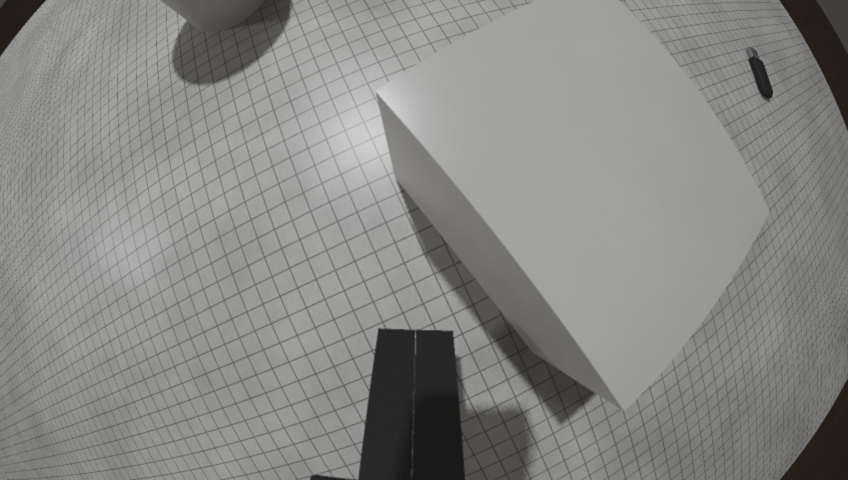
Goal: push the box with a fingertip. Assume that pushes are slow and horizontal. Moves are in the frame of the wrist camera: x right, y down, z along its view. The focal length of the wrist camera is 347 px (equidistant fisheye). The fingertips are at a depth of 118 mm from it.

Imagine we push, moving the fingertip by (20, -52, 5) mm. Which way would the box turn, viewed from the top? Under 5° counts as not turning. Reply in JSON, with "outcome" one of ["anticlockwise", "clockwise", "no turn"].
{"outcome": "clockwise"}

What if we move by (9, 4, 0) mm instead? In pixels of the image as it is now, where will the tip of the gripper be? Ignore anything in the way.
(441, 358)
